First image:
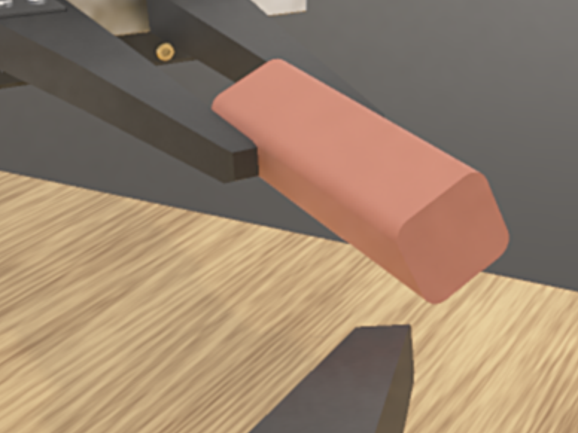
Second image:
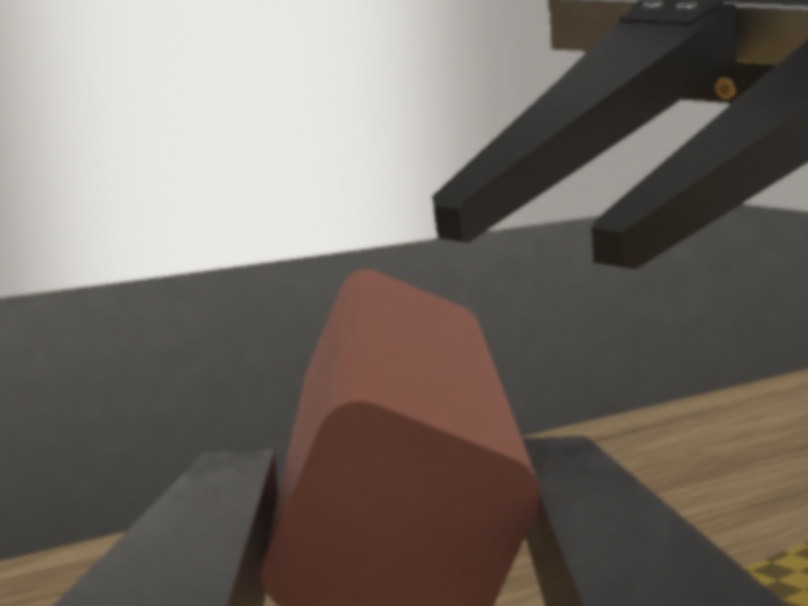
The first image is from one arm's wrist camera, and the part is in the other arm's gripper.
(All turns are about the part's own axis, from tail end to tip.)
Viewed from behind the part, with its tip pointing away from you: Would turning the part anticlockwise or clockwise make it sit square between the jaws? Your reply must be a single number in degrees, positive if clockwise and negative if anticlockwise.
-25
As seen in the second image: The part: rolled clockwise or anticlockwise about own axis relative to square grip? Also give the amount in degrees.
25° clockwise
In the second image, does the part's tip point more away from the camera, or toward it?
Away
